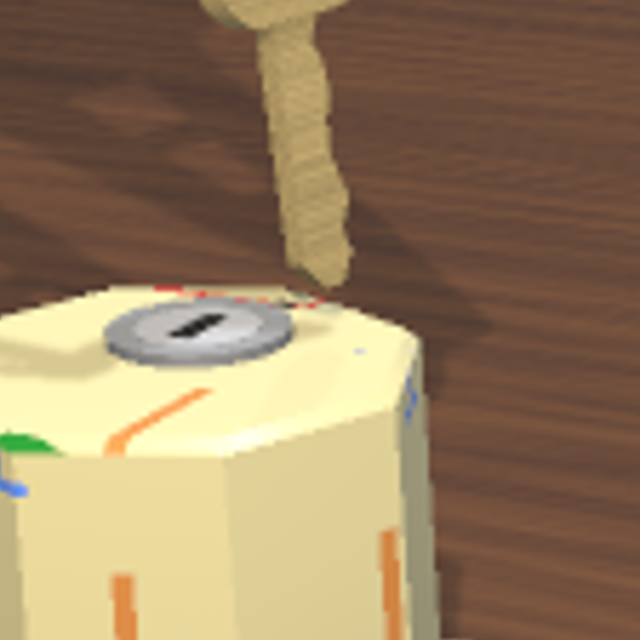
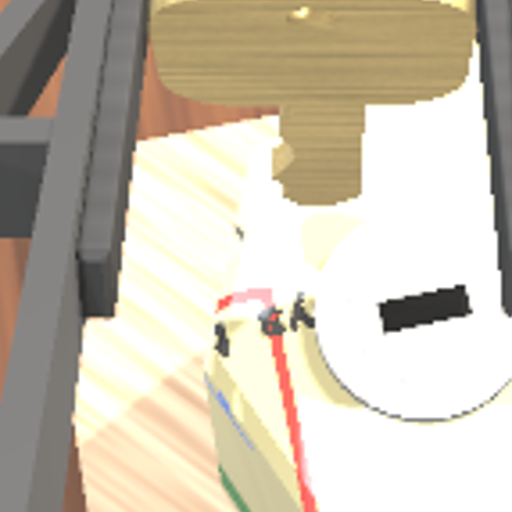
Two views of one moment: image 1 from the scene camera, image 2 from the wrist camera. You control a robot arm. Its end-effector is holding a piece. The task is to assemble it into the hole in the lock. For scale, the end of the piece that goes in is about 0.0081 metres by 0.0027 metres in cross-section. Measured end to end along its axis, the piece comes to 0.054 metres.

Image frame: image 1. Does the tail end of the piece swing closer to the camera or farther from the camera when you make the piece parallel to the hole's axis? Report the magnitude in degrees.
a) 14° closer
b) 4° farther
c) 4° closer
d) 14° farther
c

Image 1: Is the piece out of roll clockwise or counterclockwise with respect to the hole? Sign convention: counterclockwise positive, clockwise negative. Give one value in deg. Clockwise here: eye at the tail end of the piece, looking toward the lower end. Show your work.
Across its lower end, its midline runs from (317, 283) to (335, 285)
Matched to the hole, that would run from (316, 284) to (337, 284)
So it's rolled about 12° clockwise
Final answer: -12

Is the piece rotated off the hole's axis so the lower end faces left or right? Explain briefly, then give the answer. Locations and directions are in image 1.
Lower end at (326, 284)
30 mm back along its center line: (289, 16)
If it were straight, that would be at (308, 18)
The difference has a component of 18.7 px left
At about 9.27 px/mm, that's 18.7 / 9.27 = 2.0 mm
Its tail end leans asin(2.0 / 30) = 4° that way, so its lower end points right
Final answer: Right

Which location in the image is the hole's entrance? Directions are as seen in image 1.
(198, 326)

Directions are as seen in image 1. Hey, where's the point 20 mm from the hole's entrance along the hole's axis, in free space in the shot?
(185, 150)

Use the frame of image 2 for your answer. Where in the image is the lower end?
(316, 192)

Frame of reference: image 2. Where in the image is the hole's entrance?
(425, 308)

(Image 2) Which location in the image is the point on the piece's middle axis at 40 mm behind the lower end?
(314, 39)

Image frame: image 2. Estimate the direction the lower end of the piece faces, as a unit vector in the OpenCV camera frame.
[-0.10, 0.39, 0.92]

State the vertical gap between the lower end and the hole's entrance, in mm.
3.9 mm

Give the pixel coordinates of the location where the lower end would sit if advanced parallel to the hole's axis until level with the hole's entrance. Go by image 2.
(316, 208)

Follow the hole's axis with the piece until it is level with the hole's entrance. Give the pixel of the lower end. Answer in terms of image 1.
(329, 318)

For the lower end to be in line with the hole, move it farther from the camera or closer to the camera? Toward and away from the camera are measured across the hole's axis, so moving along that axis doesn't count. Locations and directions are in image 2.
Closer

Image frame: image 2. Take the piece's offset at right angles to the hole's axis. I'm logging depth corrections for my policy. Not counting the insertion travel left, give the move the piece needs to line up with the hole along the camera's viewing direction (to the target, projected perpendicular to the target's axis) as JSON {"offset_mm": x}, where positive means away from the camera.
{"offset_mm": -9.3}
